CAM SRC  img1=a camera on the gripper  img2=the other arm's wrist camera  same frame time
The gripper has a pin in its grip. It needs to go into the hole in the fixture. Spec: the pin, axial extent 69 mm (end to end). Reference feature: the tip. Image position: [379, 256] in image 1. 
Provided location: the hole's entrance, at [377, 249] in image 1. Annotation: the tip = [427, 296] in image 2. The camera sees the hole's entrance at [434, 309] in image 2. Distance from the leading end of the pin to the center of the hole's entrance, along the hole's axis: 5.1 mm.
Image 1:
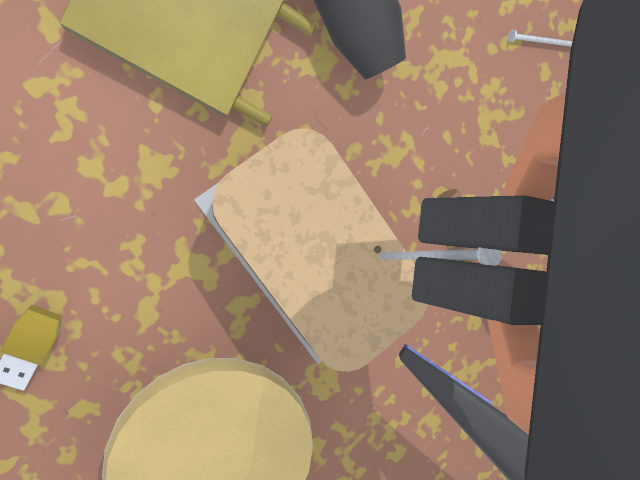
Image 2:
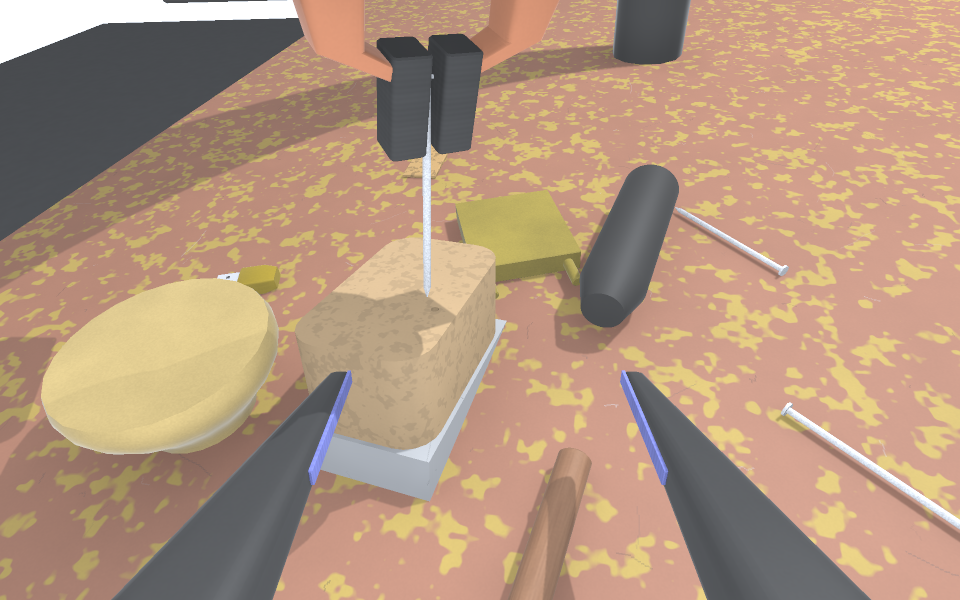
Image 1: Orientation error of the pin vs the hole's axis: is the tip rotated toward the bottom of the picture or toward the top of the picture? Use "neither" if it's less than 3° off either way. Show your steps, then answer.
Tip at [379, 256]
50 mm back along its center line: [448, 254]
If it were straight, that would be at [447, 267]
The difference has a component of 12.9 px toward the top of the picture
At about 4.02 px/mm, that's 12.9 / 4.02 = 3.2 mm
Its rear end leans asin(3.2 / 50) = 4° that way, so its tip points toward the bottom of the picture
Final answer: Down
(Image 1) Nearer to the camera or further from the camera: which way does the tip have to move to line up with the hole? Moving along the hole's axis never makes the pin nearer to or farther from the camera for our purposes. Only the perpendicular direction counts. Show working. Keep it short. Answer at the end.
Image 1: tip at [379, 256], hole at [377, 249]
Image 2: tip at [427, 296], hole at [434, 309]
Let g be the gap along the axis, d the offset away from image 1's camera, and s the offset downward in image 1
s ≈ 2.2 mm
In image 1 it looks 1.0 mm out along the axis: 0.33 g + 0.94 d - 0.02 s = 1.0
In image 2 it looks 4.3 mm out along the axis: 0.85 g - 0.5 d - 0.18 s = 4.3
Solving: g = 5.1 mm, d = -0.7 mm
Final answer: Further
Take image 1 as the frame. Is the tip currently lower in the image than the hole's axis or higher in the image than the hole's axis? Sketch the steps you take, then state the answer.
Tip at [379, 256], hole at [377, 249]
Gap along the axis ≈ 5.1 mm
Pushed straight in, it lands at [374, 255]
Its miss has a component of 6.1 px toward the bottom of the picture
Scale that way ≈ 2.78 px/mm
Offset = 6.1 / 2.78 = 2.2 mm
Final answer: Lower
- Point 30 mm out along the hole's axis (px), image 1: [410, 254]
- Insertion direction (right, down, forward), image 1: [-0.22, -0.03, 0.98]
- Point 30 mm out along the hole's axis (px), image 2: [429, 226]
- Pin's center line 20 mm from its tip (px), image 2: [426, 241]
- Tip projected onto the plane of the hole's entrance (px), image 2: [428, 309]
